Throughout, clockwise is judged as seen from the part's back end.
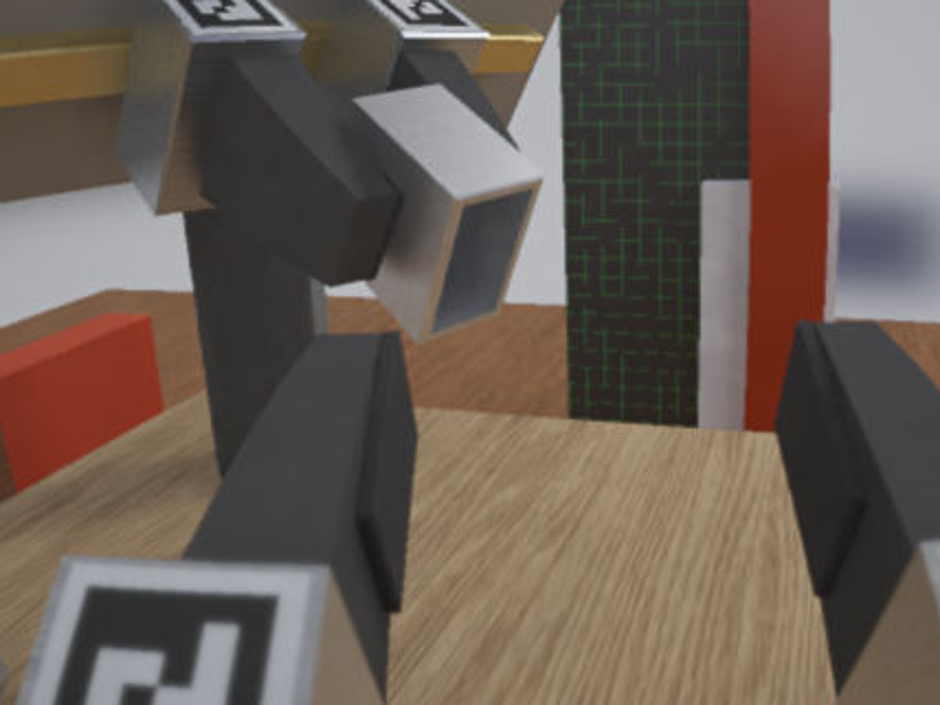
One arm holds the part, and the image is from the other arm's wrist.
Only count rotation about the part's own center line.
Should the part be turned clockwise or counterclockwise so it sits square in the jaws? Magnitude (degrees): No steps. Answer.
Counterclockwise, 7°
